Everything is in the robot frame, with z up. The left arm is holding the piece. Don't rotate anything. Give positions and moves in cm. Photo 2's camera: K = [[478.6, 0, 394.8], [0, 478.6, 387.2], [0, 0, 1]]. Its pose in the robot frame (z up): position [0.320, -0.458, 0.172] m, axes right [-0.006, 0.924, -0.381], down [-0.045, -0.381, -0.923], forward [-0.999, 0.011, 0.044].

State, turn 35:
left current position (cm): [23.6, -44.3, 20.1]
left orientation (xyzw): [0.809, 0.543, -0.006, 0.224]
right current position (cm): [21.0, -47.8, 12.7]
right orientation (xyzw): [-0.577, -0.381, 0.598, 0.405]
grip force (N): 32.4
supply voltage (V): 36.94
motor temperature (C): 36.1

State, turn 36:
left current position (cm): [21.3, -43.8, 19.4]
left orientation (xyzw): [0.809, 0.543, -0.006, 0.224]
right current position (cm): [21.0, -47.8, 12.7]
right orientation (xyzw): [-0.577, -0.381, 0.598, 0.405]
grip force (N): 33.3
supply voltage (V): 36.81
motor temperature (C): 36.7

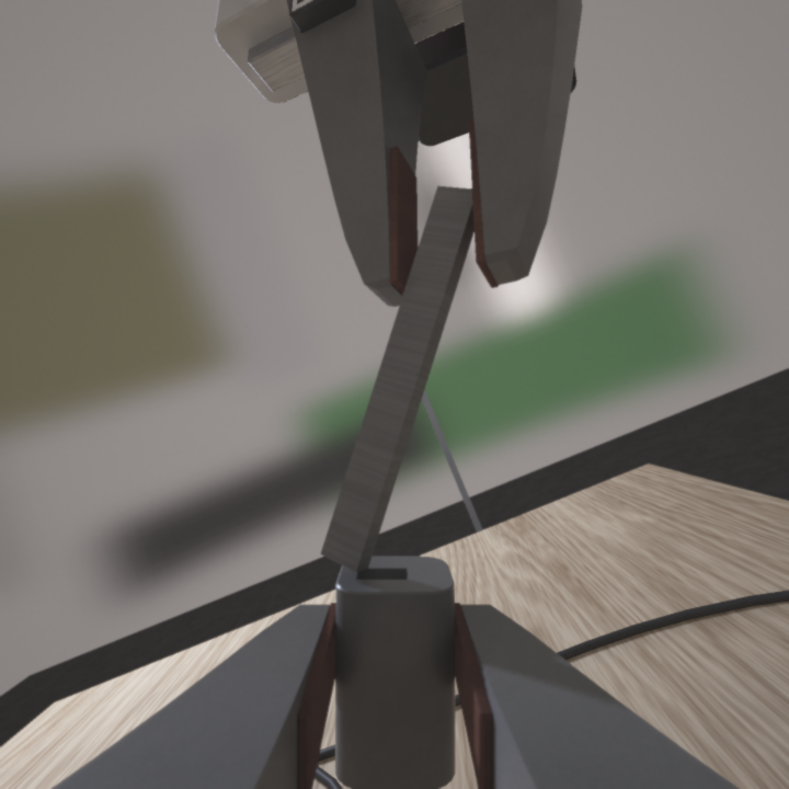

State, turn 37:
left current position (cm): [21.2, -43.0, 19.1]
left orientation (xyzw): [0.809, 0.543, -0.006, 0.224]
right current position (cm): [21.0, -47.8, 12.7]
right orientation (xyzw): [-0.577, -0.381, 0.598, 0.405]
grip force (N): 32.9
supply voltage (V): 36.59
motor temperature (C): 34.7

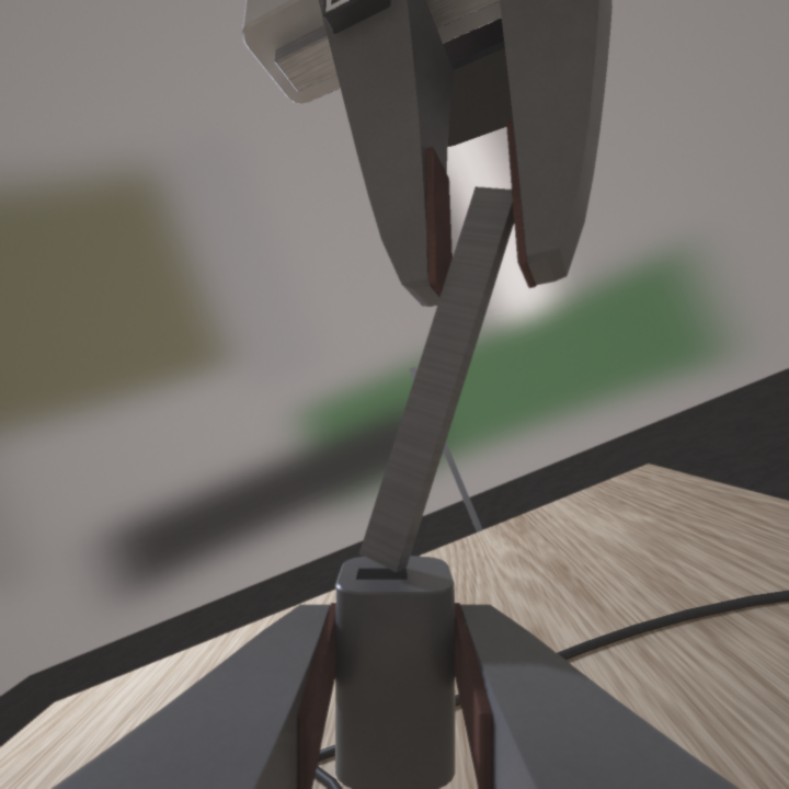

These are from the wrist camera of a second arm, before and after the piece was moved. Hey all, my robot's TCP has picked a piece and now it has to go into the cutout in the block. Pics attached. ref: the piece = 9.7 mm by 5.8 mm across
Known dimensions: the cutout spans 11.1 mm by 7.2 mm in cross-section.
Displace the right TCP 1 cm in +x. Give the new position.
[22.0, -47.8, 12.7]
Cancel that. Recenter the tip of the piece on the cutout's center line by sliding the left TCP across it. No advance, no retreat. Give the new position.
[21.5, -43.0, 19.1]
